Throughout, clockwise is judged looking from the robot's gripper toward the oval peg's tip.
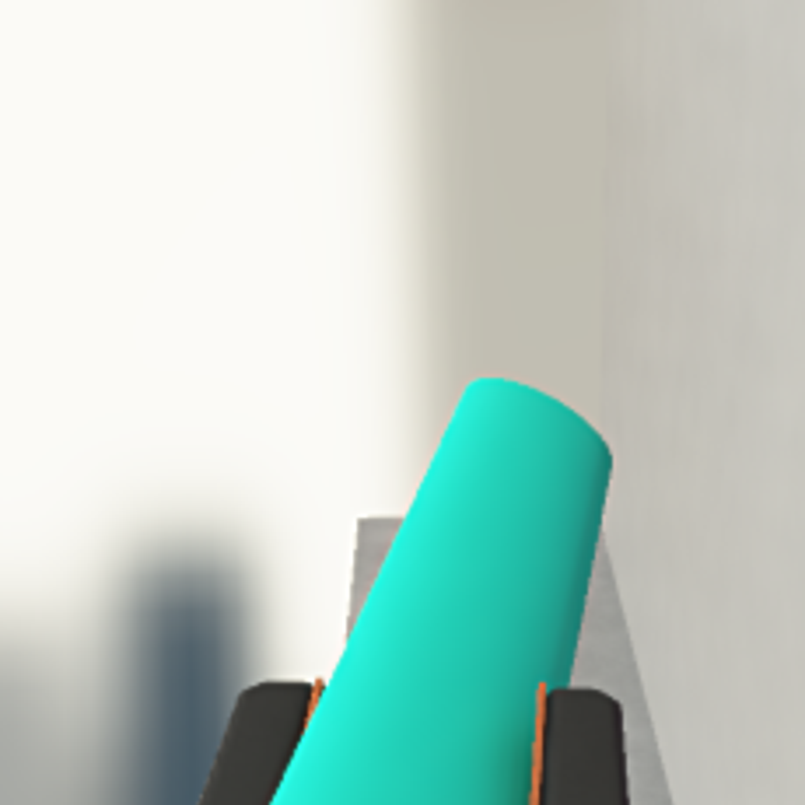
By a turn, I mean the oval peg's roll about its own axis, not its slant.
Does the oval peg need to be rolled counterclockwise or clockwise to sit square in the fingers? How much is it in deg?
Counterclockwise, 29.9°
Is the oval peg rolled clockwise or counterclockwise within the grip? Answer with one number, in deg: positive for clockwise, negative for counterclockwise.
29.9
